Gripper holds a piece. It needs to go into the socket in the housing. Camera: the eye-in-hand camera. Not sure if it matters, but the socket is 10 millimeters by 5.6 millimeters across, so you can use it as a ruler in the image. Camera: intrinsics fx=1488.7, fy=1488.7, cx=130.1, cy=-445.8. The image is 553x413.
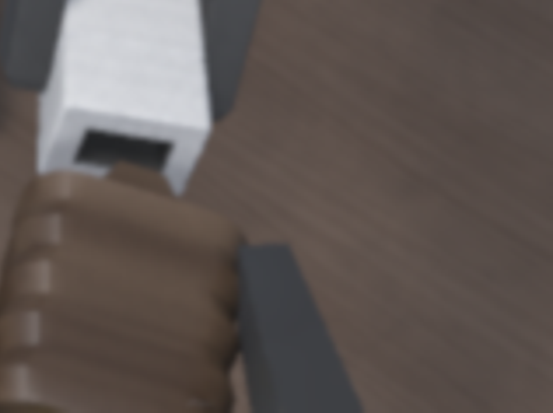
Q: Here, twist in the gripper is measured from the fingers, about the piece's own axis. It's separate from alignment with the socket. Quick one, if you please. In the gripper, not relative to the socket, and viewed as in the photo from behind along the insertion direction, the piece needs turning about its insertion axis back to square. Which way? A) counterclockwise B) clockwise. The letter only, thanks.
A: A

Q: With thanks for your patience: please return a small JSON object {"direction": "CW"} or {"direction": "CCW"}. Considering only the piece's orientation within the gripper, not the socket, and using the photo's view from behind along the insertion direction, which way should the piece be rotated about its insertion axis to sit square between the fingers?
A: {"direction": "CCW"}

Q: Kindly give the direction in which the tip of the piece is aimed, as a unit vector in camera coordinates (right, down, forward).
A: [0.15, -0.46, 0.87]

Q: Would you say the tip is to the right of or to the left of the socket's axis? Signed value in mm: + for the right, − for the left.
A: 2

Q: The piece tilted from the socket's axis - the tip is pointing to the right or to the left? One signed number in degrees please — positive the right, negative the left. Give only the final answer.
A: 10.3

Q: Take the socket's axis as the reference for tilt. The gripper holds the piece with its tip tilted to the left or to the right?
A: The tip is tilted to the right.

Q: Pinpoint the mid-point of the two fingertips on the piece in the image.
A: [109, 294]

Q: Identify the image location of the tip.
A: [139, 176]

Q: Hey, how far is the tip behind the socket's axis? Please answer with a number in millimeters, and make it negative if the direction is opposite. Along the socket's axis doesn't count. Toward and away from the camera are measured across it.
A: 0

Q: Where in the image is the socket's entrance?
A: [124, 152]

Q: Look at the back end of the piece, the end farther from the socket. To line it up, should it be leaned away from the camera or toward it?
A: Away

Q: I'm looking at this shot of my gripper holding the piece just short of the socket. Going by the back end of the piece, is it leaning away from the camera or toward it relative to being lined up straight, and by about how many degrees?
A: Toward the camera, 2.3°

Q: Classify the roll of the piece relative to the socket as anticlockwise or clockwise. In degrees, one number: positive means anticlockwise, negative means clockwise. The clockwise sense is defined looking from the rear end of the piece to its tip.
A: 1.8

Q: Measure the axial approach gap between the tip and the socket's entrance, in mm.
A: 3 mm

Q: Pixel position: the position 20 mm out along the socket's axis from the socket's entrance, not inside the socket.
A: [129, 316]

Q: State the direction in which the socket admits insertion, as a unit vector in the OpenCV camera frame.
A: [-0.03, -0.50, 0.87]

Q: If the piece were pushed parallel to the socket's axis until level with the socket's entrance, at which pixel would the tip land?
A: [138, 151]
